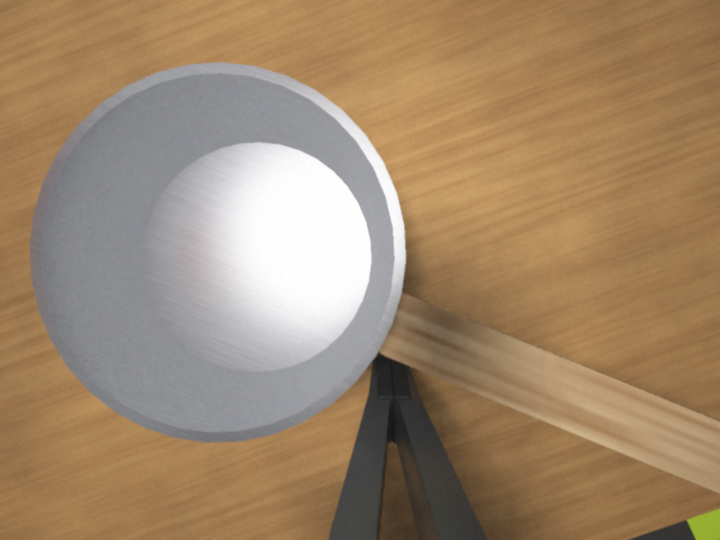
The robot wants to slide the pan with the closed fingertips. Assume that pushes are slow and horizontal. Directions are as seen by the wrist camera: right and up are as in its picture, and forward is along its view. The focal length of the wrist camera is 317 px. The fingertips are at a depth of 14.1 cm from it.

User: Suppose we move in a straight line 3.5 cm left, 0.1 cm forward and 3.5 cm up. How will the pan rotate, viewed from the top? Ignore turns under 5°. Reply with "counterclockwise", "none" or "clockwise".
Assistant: none

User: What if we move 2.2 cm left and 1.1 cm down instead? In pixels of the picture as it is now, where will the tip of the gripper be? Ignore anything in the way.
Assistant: [340, 403]
